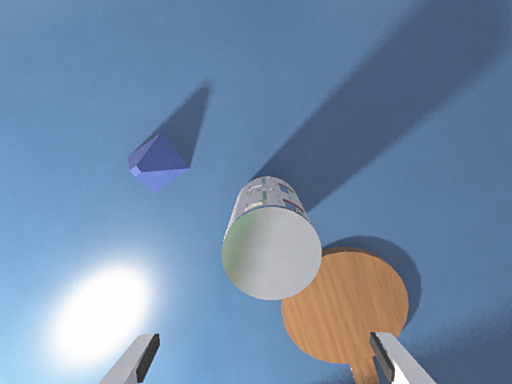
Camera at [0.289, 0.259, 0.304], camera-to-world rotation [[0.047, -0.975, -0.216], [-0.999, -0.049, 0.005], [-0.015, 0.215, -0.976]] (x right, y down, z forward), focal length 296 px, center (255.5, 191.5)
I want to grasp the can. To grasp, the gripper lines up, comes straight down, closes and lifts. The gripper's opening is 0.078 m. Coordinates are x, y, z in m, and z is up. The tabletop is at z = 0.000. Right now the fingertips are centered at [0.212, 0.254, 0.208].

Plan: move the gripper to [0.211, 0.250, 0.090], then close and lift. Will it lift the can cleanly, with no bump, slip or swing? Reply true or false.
true
